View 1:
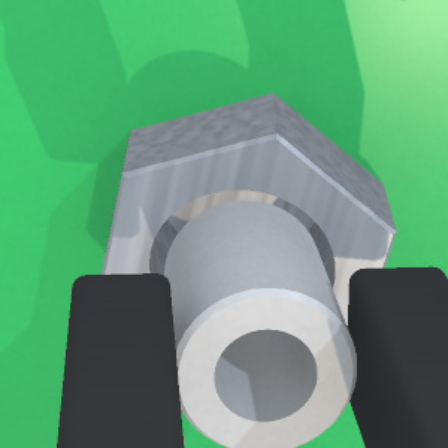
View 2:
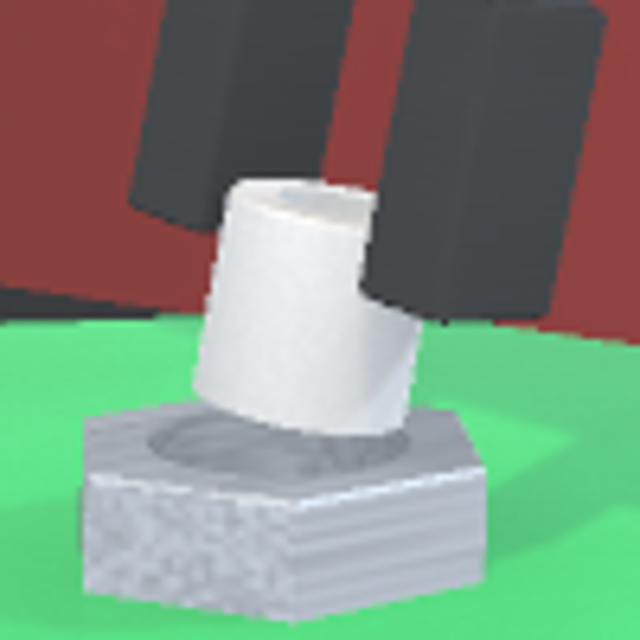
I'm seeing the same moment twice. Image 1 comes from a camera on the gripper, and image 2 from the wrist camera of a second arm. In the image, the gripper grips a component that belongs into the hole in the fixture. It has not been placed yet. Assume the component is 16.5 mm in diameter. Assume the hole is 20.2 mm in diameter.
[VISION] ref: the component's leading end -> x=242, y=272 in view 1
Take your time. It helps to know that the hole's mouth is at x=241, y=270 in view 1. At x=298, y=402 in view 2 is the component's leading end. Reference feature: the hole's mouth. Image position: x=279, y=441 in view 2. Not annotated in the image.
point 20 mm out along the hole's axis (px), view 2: x=284, y=183
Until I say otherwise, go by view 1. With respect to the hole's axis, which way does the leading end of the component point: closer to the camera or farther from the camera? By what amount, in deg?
farther, 7°
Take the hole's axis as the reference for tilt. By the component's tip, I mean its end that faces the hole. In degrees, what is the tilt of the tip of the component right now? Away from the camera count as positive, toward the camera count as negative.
+7°
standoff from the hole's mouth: 3 mm
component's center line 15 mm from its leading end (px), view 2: x=334, y=213
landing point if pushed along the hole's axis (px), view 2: x=297, y=436
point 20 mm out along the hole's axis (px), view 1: x=243, y=425
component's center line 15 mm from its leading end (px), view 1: x=264, y=370
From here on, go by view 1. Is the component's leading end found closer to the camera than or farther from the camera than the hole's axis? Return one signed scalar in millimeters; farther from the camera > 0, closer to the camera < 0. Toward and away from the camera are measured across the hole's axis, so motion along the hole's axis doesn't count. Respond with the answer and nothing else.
-2
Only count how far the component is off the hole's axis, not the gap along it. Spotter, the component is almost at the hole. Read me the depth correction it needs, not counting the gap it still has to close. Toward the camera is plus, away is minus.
-2 mm
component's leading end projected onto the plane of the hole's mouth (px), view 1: x=242, y=255
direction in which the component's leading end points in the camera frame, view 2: [-0.19, 0.98, 0.07]
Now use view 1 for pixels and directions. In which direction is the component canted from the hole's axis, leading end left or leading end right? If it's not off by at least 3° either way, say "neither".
left
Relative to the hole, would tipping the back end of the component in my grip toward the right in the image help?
No
